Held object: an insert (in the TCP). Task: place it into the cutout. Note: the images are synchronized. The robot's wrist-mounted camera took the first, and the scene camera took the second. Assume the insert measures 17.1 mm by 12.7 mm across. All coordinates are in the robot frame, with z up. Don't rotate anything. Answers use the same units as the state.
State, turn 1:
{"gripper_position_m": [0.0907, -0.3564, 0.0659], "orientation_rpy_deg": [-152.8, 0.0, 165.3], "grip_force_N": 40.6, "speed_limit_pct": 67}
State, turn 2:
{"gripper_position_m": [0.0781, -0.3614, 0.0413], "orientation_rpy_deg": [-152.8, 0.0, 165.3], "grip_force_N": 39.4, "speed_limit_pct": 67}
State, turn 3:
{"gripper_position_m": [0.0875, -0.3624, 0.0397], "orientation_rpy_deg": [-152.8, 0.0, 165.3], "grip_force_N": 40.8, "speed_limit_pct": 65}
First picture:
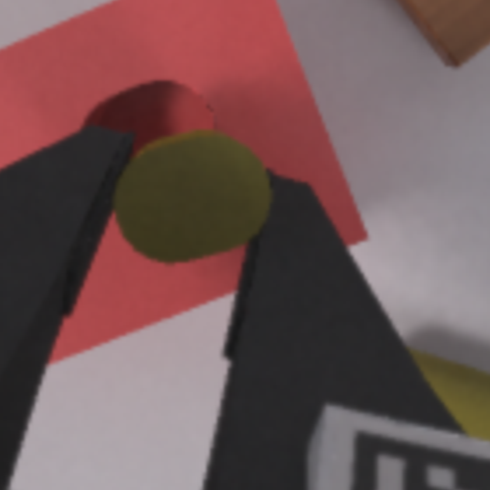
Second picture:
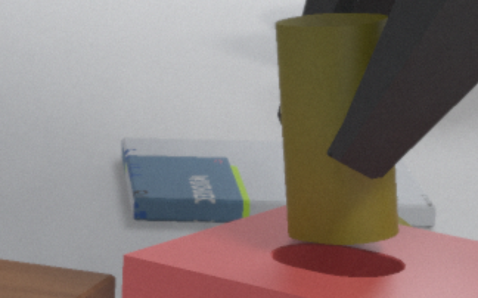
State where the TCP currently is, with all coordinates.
[0.0875, -0.3624, 0.0397]
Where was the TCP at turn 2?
[0.0781, -0.3614, 0.0413]
